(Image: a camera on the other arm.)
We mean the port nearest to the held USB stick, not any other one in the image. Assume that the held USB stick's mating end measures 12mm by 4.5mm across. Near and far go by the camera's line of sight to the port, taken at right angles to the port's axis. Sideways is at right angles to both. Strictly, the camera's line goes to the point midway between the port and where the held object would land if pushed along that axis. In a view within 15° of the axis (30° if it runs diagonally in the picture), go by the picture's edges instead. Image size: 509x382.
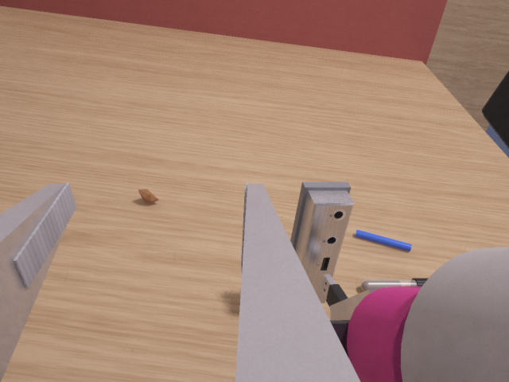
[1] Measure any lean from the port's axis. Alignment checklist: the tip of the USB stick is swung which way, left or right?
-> left
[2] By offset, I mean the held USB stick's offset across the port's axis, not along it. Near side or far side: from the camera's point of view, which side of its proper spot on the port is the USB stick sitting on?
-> Far side
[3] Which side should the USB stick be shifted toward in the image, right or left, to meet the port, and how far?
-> Right, 4.7 mm
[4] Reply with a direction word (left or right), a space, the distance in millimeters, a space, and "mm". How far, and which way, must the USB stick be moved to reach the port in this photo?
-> right 4.7 mm
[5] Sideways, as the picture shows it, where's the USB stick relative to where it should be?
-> Too far left
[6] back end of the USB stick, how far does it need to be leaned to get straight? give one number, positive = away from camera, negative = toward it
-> +6.8°
